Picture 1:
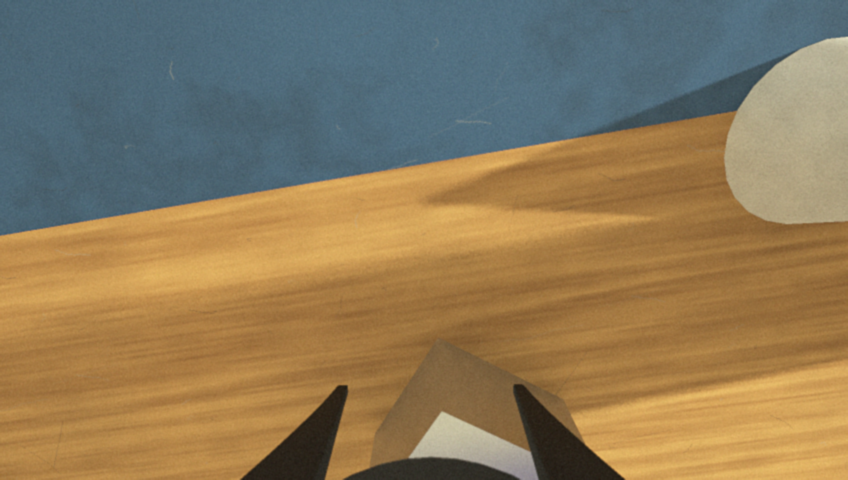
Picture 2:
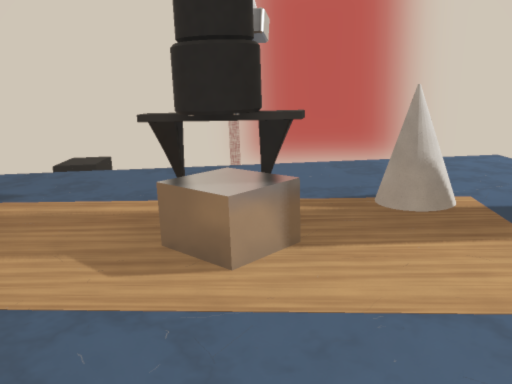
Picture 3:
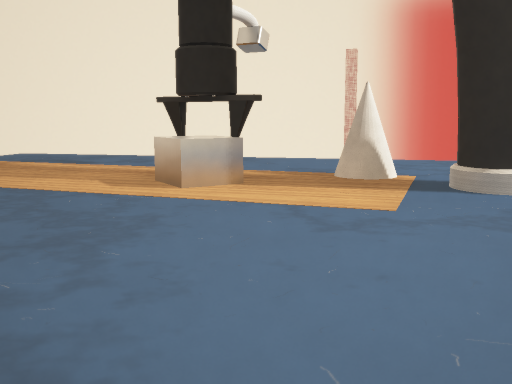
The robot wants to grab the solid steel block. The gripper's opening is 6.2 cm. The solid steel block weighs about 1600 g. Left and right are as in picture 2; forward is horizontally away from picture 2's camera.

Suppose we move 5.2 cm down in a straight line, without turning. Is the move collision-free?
No.
